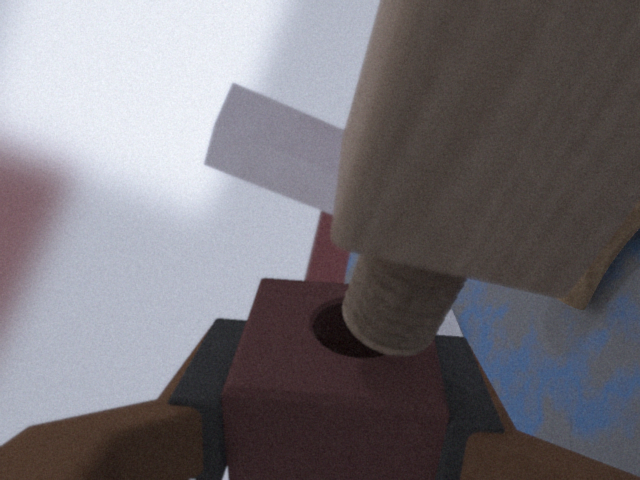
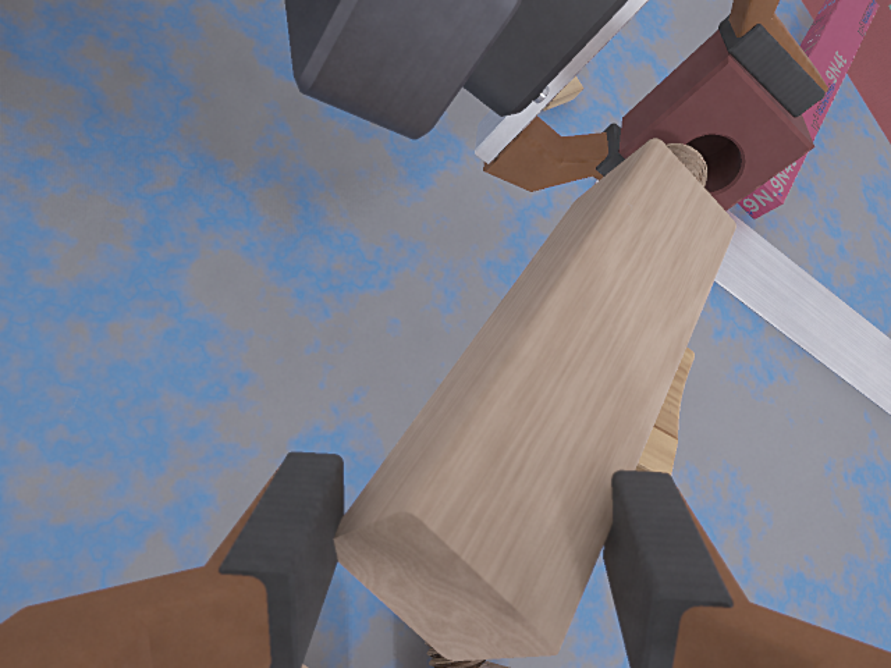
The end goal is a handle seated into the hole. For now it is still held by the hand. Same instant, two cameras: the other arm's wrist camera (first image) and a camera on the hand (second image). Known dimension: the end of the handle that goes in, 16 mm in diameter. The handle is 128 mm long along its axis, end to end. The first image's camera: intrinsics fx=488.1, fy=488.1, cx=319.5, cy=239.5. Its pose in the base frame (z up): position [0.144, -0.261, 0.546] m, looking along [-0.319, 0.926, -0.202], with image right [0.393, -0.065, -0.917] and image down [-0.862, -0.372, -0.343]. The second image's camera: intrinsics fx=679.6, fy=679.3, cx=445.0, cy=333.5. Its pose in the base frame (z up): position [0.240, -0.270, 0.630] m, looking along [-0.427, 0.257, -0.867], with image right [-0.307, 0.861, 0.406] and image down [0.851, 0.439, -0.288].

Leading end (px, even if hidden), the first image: (387, 318)
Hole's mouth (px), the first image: (358, 324)
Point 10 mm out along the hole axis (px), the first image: (362, 278)
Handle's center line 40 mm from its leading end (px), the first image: (494, 83)
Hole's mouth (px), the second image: (707, 165)
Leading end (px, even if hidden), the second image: (676, 171)
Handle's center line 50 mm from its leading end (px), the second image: (614, 277)
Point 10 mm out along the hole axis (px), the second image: (709, 183)
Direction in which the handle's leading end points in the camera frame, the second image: [0.48, -0.60, 0.64]
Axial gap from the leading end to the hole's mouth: 7 mm
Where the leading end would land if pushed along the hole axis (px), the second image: (675, 158)
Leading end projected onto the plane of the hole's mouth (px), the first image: (383, 353)
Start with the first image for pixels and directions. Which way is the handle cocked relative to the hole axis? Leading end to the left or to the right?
Left
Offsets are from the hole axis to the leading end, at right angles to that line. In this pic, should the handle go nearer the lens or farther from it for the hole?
Farther
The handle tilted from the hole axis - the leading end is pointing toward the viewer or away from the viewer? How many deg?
Away, 9.7 degrees
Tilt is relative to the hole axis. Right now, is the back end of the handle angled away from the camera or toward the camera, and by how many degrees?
Toward the camera, 9.7 degrees
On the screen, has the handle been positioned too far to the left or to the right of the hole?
It has been positioned too far to the right.
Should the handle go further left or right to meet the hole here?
left
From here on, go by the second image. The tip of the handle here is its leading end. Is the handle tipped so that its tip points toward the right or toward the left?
Its tip points toward the right.
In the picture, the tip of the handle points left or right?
right
